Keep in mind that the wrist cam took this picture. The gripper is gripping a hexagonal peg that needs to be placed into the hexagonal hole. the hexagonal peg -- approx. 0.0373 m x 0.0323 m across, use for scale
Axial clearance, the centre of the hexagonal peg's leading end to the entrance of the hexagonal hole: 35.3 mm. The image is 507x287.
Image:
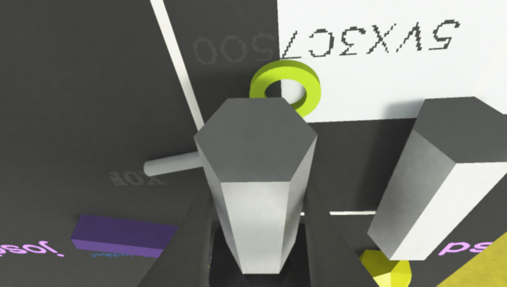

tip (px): [260, 242]
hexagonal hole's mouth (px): [265, 259]
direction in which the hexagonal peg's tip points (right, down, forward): [0.02, 0.61, 0.80]
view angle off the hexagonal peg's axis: 19°
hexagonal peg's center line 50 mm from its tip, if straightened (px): [261, 195]
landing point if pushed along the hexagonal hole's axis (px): [260, 264]

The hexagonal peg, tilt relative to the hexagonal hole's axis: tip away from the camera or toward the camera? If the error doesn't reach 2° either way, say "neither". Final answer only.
away

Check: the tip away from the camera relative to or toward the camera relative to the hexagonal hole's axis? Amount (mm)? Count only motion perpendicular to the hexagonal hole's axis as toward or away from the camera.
toward, 3.2 mm

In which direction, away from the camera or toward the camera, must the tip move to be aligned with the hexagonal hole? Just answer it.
away

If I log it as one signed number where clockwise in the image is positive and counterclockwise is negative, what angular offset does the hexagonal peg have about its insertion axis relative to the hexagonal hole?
-2°

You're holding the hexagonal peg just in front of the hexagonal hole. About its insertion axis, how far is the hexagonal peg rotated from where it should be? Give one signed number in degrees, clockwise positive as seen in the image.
-2°

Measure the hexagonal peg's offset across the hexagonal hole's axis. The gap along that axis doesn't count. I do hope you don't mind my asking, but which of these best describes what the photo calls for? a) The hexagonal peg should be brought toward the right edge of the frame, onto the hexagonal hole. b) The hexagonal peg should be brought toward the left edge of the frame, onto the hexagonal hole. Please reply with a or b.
a
